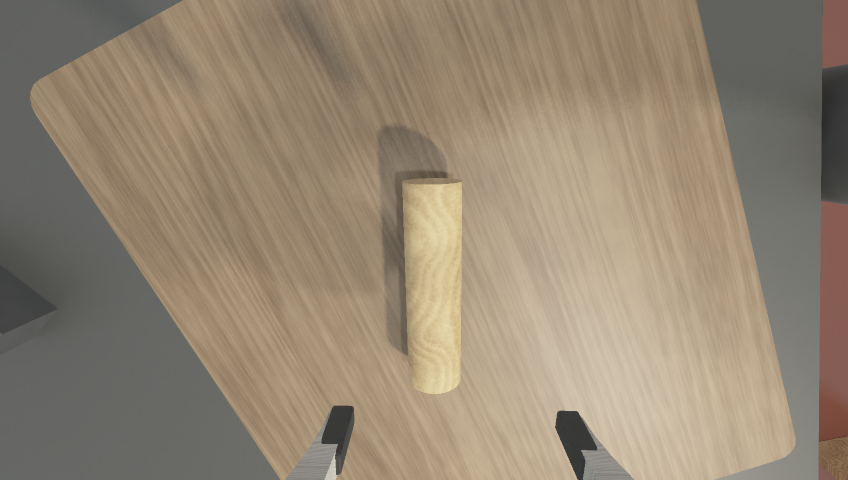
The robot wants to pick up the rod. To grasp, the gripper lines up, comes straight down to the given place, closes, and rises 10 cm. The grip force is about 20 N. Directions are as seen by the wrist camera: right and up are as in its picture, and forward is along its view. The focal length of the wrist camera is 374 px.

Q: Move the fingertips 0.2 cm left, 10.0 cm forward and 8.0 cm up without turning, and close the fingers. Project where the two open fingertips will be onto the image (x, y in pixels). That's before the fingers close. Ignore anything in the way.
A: [382, 204] and [494, 206]

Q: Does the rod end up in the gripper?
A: Yes

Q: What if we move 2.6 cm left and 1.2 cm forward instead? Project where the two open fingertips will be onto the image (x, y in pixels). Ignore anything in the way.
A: [288, 399] and [471, 403]

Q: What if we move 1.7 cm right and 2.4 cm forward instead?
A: [407, 386] and [576, 390]
